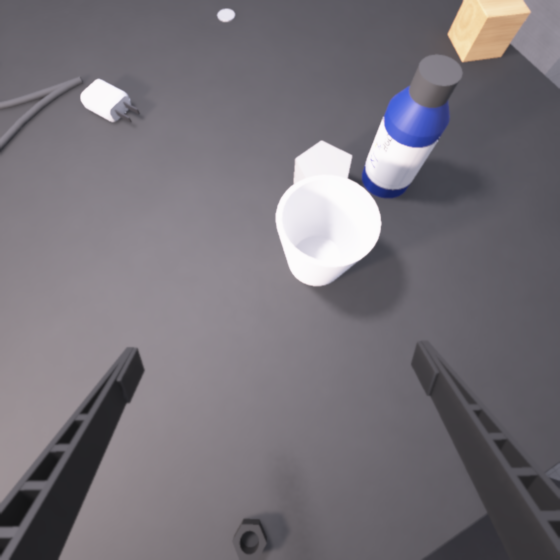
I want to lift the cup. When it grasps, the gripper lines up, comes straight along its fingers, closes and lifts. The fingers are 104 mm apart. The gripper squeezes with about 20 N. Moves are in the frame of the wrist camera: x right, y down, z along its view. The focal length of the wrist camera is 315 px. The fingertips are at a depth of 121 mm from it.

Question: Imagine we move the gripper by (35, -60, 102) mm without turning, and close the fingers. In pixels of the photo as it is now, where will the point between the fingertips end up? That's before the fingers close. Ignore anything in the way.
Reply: (329, 236)

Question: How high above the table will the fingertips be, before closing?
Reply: 59 mm

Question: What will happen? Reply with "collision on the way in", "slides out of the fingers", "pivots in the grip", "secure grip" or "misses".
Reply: secure grip

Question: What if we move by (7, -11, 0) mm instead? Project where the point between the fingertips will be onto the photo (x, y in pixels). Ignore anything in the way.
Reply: (296, 328)

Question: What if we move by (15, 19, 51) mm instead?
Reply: (307, 368)
